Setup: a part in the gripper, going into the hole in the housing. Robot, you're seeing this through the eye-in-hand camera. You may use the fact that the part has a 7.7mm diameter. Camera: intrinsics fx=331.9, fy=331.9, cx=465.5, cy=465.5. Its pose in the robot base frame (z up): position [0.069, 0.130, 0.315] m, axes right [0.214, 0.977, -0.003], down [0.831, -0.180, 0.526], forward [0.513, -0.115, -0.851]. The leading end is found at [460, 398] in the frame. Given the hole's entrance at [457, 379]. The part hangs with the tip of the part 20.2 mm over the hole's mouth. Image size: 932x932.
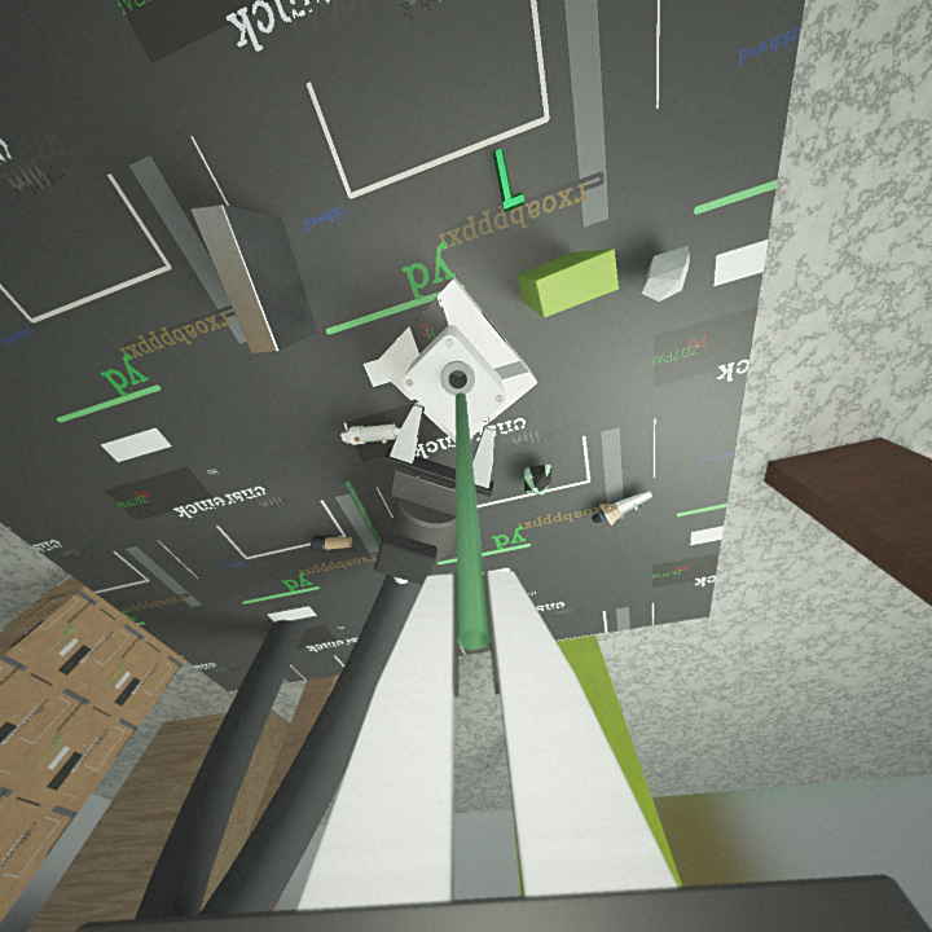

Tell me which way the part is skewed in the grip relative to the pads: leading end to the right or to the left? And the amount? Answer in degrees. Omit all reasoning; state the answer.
0°
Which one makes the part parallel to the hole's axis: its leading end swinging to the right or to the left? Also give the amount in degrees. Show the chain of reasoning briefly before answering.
Leading end at [460, 398]
50 mm back along its center line: [462, 431]
If it were straight, that would be at [459, 431]
The difference has a component of 3.4 px to the right
At about 1.9 px/mm, that's 3.4 / 1.9 = 1.8 mm
Its tail end leans asin(1.8 / 50) = 2° that way, so its leading end points to the left
Answer: right, 2°
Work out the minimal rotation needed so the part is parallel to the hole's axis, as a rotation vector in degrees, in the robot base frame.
[2, 0, 0]
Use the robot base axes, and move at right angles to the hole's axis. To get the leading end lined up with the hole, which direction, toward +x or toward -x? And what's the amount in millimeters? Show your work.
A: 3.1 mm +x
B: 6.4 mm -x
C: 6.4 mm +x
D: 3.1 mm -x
Move to the right ≈ -2.8 mm, along [0.28, 0.96, 0.00]
Move further from the camera ≈ -5.8 mm, along [0.96, -0.28, 0.00]
x: -2.8 × 0.28 + -5.8 × 0.96 = -6.4 mm
Answer: B
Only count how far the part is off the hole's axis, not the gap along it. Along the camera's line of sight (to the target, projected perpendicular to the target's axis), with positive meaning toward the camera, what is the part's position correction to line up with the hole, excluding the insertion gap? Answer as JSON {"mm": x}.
{"mm": 5.8}
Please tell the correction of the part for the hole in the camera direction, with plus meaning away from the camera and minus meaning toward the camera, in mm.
-5.8 mm
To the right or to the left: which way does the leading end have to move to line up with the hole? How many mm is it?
left, 2.8 mm
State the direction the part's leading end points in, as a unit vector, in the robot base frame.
[-0.01, -0.04, -1.00]
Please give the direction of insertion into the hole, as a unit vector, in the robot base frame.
[0.00, 0.00, -1.00]
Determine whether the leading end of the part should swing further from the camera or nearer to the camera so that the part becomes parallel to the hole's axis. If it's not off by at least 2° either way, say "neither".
neither
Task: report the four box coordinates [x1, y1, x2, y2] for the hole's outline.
[448, 370, 467, 388]
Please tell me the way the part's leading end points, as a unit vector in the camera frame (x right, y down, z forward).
[-0.03, -0.52, 0.85]
